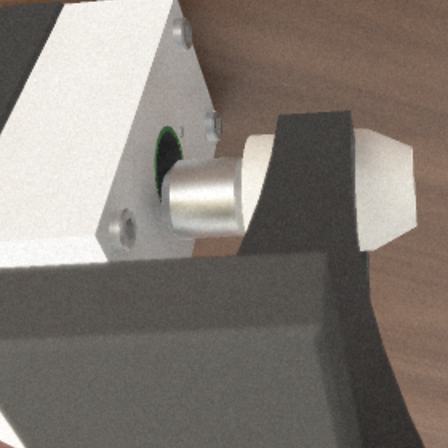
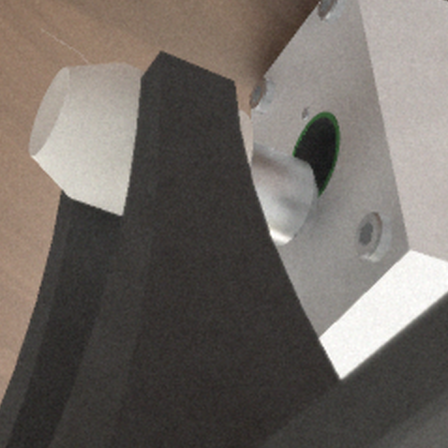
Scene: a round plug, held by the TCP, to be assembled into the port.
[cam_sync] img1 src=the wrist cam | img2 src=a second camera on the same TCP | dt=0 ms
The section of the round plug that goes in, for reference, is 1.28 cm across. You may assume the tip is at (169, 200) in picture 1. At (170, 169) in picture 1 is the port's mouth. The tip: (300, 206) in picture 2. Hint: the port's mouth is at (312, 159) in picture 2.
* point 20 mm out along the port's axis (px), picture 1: (284, 160)
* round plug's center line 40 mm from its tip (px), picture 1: (414, 186)
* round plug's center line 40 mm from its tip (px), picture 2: (48, 111)
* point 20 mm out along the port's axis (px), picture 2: (195, 119)
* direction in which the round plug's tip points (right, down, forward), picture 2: [0.87, 0.38, 0.31]
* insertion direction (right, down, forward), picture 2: [0.89, 0.33, 0.30]
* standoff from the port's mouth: 0.21 cm
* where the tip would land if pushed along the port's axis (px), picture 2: (313, 210)
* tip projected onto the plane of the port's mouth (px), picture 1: (156, 201)
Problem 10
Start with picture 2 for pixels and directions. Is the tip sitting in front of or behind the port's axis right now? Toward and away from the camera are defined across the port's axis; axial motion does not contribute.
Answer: in front
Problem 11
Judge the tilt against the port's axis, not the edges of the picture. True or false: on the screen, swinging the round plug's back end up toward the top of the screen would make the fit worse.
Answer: True
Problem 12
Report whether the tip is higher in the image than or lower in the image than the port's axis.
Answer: lower
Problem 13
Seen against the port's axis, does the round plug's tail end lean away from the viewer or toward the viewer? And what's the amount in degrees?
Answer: toward, 1.1°
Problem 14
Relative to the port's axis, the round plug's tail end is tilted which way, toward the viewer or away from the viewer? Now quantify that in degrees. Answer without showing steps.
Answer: toward, 1.1°
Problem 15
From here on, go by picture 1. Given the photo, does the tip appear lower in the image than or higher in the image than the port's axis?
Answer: lower
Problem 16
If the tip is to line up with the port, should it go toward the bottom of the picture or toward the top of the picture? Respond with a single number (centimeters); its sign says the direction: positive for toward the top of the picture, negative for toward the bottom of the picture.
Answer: 0.50
